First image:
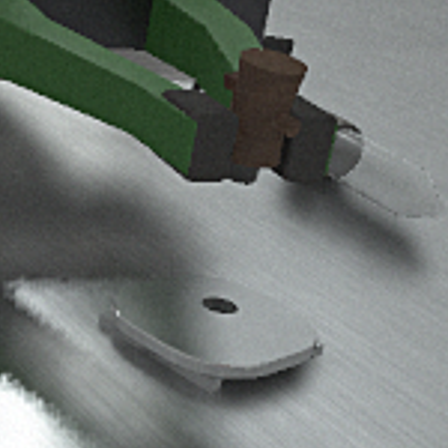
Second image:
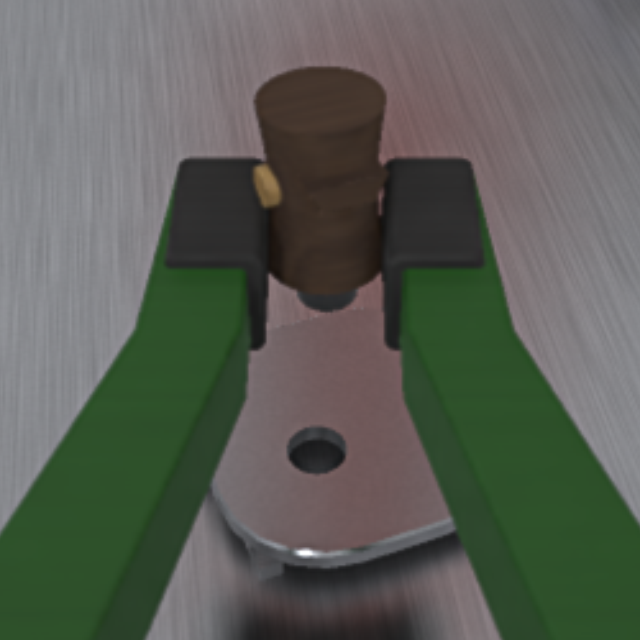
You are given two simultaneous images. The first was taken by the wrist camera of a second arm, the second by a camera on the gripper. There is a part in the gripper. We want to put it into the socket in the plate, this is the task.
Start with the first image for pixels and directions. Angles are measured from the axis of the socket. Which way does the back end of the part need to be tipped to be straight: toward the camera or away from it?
The back end needs to be tipped away from the camera.
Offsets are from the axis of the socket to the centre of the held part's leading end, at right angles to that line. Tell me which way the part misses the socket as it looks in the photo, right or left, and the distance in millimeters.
Left, 2 millimeters
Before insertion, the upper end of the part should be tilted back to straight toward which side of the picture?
Left
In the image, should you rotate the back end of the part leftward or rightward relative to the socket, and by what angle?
Leftward, 4°
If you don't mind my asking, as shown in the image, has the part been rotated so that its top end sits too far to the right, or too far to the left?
Its top end sits 4° too far to the right.
